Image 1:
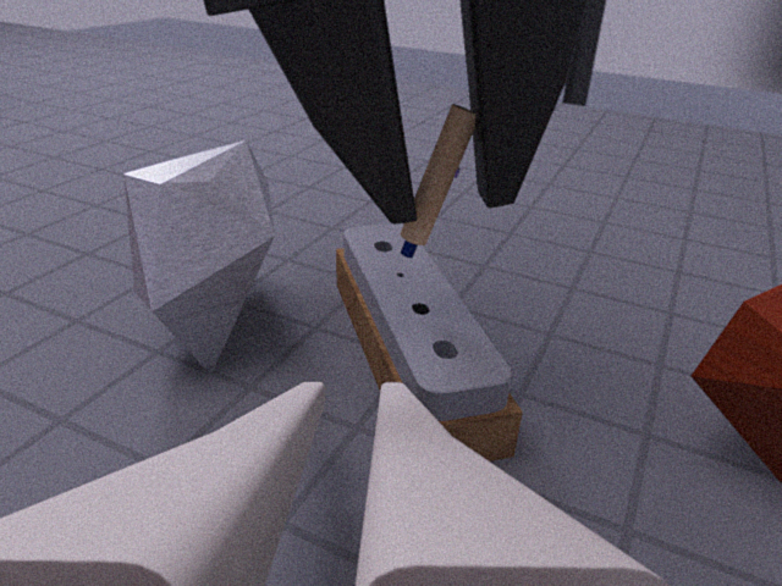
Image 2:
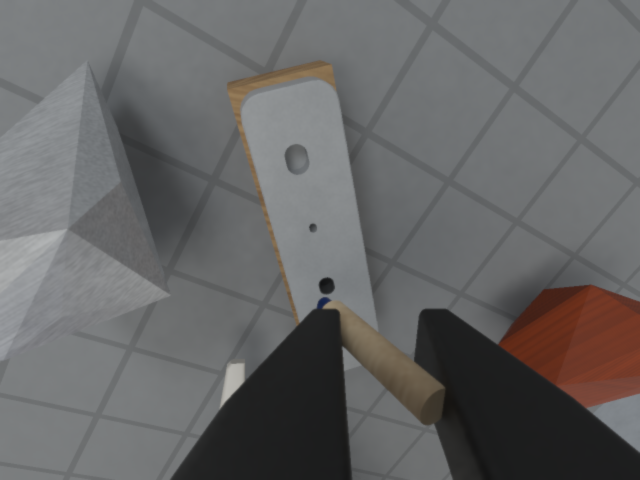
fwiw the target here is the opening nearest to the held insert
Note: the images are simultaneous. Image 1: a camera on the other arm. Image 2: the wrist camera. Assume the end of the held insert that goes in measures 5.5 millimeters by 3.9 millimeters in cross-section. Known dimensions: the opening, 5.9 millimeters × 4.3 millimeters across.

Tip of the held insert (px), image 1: (406, 254)
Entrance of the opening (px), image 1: (420, 308)
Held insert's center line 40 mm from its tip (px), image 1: (462, 118)
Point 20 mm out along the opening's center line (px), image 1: (425, 247)
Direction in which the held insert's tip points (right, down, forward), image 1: [-0.35, 0.85, 0.39]
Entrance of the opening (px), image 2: (326, 286)
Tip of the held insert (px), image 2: (322, 305)
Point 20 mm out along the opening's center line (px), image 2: (342, 326)
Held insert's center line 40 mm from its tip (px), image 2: (426, 399)
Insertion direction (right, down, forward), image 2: [-0.19, -0.45, 0.87]
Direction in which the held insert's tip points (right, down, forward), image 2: [-0.50, -0.32, 0.81]
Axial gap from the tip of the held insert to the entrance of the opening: 15.7 mm
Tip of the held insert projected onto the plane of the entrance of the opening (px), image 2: (312, 275)
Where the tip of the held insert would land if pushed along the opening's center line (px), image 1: (404, 301)
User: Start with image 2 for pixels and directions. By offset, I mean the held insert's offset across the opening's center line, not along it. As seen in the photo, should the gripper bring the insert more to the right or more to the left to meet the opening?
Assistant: It should bring it more to the right.
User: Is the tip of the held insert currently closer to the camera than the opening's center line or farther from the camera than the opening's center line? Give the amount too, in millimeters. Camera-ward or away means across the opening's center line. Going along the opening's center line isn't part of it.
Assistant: Closer, 5.4 mm
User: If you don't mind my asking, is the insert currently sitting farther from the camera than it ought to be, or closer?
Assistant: closer
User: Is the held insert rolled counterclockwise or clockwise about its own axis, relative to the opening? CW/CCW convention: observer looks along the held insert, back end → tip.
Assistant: Clockwise
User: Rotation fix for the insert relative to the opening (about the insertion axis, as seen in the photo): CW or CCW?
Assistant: CCW
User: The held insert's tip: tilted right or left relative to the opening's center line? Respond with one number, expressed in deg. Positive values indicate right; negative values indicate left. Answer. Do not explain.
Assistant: -19.3
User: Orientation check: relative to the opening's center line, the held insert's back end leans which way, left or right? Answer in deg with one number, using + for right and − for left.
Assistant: +19.3
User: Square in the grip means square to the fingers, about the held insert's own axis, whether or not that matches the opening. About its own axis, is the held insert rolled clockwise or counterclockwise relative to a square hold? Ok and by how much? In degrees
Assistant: Clockwise, 11.8°
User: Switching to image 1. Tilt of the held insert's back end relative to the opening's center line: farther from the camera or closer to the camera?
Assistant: Farther
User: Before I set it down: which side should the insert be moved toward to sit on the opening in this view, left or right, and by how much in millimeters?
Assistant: Right, 5.0 millimeters
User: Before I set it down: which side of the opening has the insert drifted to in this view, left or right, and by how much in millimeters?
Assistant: Left, 5.0 millimeters
